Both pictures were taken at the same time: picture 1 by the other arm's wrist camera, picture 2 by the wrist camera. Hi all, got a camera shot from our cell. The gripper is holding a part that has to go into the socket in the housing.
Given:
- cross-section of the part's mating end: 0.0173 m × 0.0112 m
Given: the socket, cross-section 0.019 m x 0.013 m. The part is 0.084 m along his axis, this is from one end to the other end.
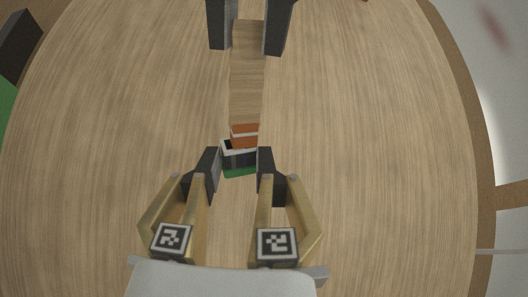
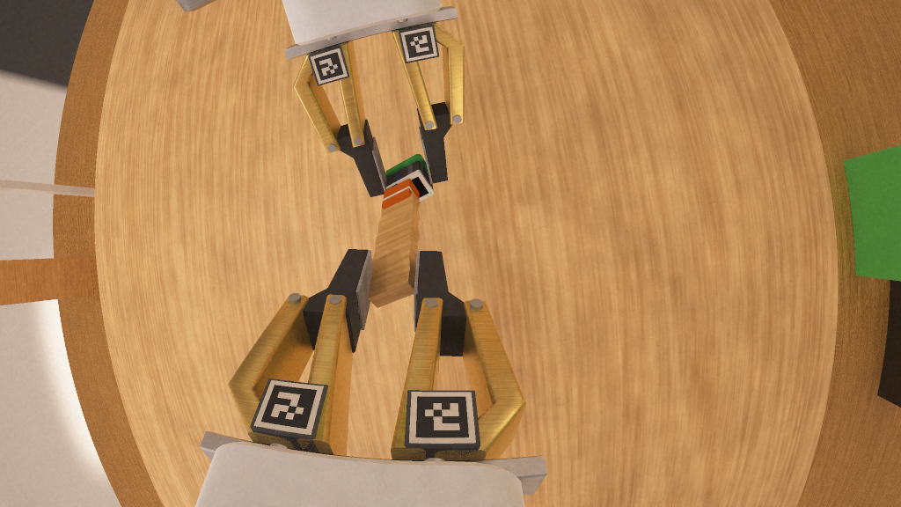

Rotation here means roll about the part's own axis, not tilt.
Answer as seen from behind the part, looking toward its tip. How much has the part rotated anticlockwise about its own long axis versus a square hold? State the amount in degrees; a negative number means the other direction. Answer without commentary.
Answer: 29
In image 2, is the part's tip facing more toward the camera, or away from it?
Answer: away
